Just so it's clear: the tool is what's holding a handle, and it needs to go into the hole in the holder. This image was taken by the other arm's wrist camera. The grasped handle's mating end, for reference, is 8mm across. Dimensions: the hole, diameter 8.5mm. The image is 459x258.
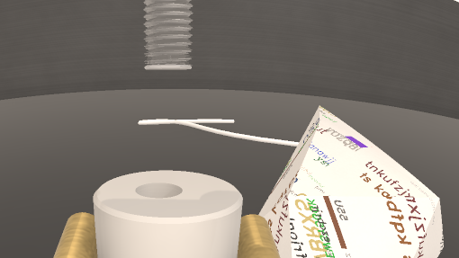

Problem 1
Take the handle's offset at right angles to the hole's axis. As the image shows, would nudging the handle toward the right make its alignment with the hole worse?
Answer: Yes
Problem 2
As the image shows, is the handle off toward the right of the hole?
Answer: Yes
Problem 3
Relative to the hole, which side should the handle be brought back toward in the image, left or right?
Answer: Left
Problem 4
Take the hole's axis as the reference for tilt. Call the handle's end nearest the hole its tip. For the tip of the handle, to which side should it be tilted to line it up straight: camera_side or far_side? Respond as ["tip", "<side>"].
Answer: ["tip", "far_side"]
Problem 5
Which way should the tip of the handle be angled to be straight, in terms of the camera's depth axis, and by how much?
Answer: Away from the camera, 3°
